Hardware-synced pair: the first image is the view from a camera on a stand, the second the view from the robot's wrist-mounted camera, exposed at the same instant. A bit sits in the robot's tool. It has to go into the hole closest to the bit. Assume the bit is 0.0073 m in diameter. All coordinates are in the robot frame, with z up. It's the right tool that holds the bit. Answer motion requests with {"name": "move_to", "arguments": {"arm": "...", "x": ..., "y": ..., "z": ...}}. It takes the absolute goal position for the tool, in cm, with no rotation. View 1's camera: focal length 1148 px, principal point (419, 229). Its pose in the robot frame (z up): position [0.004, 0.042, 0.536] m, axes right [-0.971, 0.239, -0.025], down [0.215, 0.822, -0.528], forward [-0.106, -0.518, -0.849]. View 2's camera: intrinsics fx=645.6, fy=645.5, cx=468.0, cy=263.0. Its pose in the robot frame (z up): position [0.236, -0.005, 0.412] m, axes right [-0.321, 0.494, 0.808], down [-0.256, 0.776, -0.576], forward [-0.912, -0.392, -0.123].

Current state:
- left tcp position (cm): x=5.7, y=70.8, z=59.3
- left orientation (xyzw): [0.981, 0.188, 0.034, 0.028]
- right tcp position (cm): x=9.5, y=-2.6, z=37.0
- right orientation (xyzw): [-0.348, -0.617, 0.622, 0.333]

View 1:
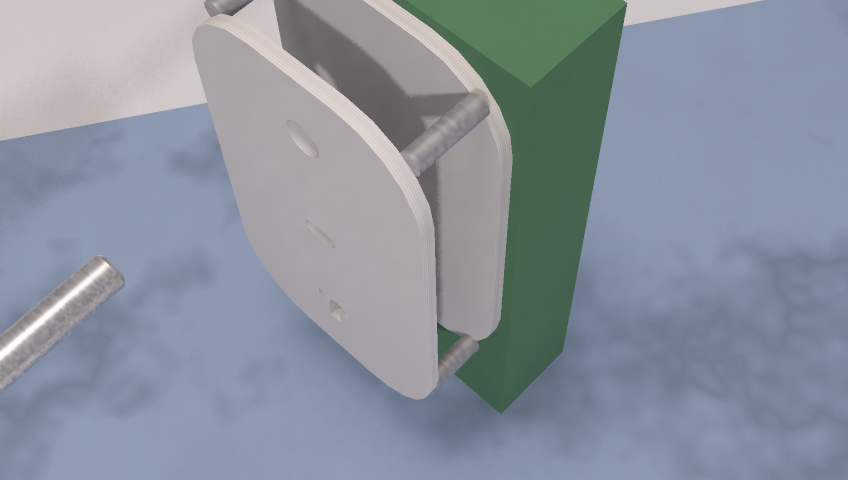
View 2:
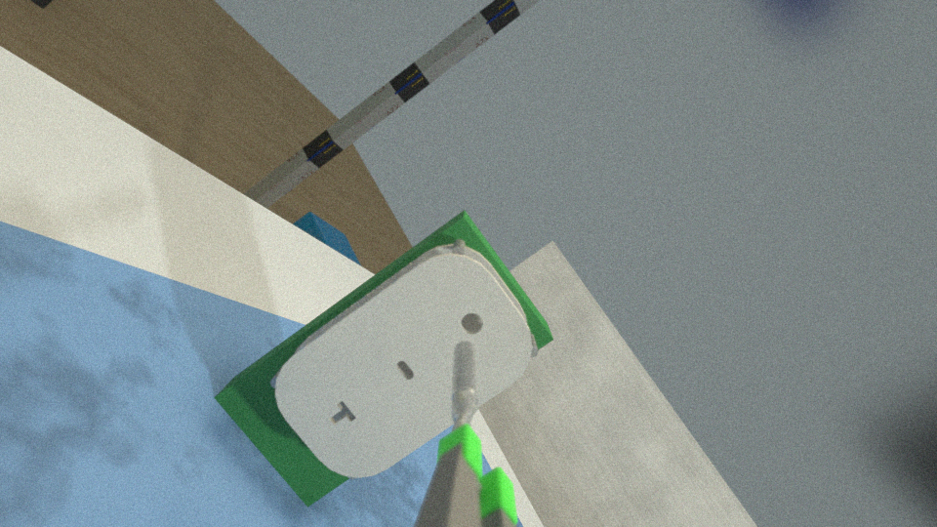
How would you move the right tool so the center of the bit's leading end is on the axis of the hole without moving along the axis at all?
{"name": "move_to", "arguments": {"arm": "right", "x": 9.3, "y": -2.3, "z": 37.0}}
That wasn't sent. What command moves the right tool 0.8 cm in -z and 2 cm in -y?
{"name": "move_to", "arguments": {"arm": "right", "x": 9.5, "y": -4.6, "z": 36.2}}
